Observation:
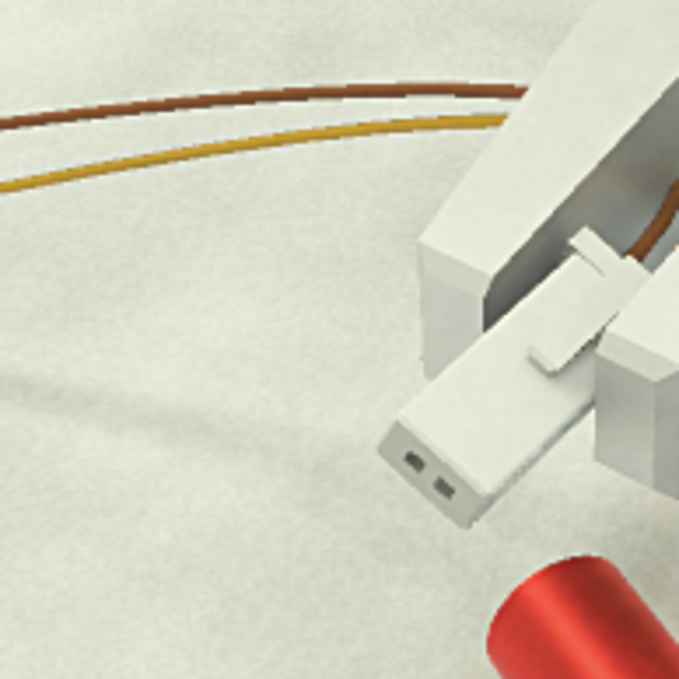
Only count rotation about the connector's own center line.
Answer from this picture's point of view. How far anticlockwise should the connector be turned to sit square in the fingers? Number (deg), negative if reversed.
25
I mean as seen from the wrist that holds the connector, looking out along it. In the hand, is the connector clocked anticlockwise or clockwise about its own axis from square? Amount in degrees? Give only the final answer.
Anticlockwise, 25 degrees
